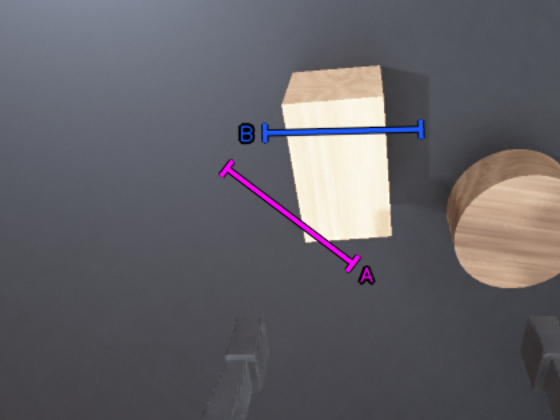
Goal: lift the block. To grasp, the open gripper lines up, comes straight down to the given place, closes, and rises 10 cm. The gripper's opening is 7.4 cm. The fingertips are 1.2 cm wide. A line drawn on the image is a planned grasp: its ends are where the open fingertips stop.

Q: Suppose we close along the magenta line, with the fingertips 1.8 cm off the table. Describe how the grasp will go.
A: A finger catches its edge, and pushes it aside.
